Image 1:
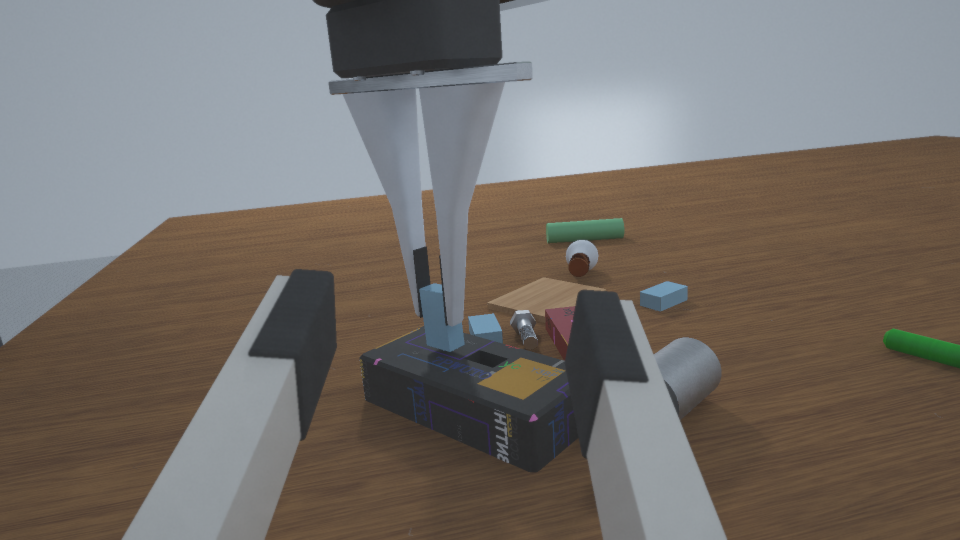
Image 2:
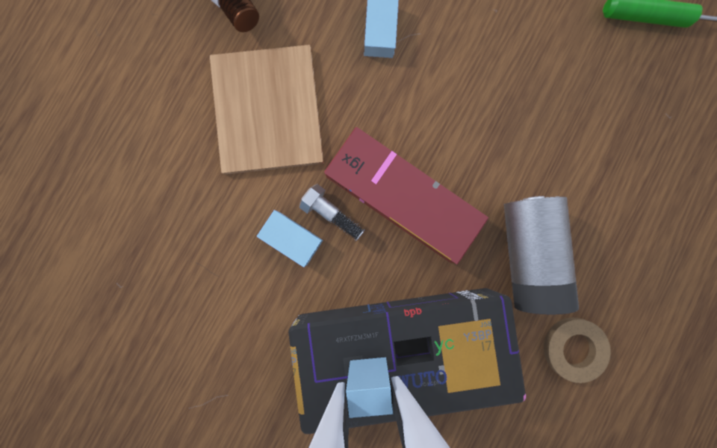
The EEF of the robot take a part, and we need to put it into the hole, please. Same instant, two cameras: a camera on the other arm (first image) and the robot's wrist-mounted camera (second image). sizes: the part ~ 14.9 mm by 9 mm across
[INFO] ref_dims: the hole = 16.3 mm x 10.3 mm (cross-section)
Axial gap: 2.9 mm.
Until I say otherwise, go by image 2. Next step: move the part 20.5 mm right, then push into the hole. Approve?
No. Swing the part's back end 2° right, pivoting on its tip. Roll it 2° counterclockwise, as seen from its back end. Then make that move, and slide it straight in.
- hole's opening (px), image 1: (486, 358)
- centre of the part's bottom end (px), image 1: (445, 345)
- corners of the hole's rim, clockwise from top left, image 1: (464, 358), (479, 350), (508, 358), (493, 367)
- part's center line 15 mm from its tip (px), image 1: (441, 313)
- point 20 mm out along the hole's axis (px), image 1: (482, 315)
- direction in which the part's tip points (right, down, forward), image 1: [0.10, 0.96, 0.26]
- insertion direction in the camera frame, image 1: [0.07, 0.95, 0.29]
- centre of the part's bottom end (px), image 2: (369, 369)
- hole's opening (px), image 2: (414, 351)
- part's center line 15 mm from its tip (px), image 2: (369, 386)
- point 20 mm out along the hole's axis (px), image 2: (424, 370)
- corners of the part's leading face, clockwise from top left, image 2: (350, 360), (385, 357), (388, 378), (352, 382)
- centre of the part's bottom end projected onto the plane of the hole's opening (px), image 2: (368, 366)
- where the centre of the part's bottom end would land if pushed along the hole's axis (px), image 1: (446, 351)

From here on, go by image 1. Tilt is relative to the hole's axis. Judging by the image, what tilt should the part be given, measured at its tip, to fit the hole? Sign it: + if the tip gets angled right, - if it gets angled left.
-2°

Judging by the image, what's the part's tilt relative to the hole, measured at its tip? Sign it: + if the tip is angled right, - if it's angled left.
2°
